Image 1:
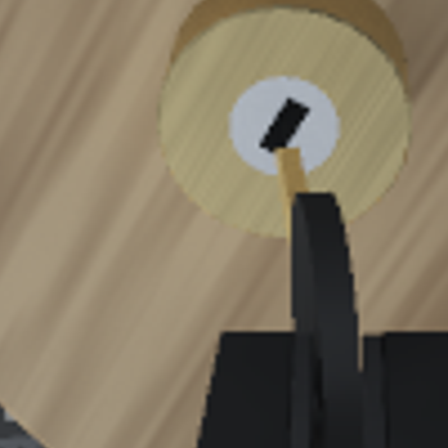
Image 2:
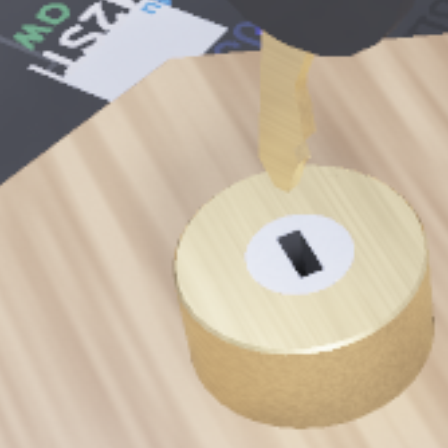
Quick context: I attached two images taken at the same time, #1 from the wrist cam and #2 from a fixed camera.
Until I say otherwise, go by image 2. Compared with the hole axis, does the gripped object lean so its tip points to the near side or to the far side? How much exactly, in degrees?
3° to the near side
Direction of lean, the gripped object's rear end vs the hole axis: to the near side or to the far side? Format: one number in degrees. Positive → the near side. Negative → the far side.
-3
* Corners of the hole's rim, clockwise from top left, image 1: [288, 96], [311, 108], [280, 157], [257, 145]
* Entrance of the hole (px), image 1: [284, 127]
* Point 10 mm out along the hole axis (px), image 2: [290, 190]
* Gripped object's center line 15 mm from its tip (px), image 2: [291, 74]
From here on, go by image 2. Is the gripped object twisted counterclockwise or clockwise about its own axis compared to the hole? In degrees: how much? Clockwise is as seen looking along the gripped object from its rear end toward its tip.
30° counterclockwise
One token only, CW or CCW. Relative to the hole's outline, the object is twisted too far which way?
CCW
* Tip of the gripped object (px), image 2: [286, 184]
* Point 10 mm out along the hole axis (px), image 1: [281, 166]
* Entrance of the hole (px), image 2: [299, 253]
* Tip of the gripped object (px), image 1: [286, 158]
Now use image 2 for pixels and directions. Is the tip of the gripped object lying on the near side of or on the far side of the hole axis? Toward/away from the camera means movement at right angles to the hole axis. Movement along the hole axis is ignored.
Far side
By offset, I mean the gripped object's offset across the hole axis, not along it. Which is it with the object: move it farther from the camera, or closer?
Move it closer to the camera, 1 mm.
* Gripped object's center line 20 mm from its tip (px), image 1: [306, 263]
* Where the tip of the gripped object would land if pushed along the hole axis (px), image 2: [296, 247]
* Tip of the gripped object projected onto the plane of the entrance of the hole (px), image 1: [289, 119]
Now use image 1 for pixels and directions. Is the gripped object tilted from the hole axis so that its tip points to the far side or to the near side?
Near side
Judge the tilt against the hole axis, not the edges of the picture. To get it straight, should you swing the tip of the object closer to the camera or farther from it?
farther
